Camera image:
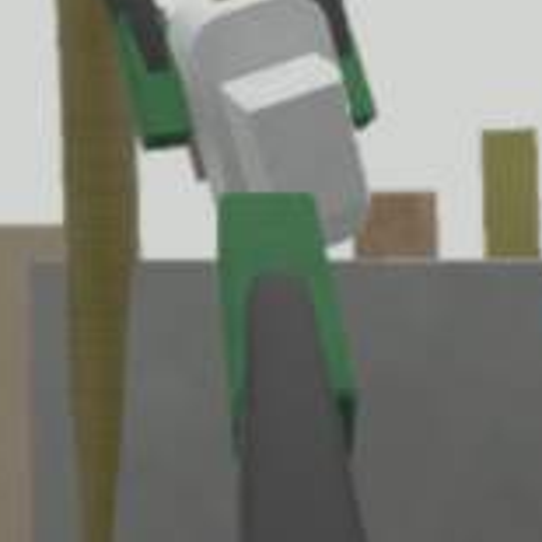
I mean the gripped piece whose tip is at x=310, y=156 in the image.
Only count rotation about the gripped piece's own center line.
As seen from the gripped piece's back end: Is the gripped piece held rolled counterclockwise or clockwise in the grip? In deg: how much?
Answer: 16° clockwise
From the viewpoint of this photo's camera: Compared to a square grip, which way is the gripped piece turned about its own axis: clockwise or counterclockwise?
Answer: Counterclockwise
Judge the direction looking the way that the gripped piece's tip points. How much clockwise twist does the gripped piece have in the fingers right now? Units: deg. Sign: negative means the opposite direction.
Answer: 16
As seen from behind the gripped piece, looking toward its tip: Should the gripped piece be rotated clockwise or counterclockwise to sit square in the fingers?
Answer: Counterclockwise
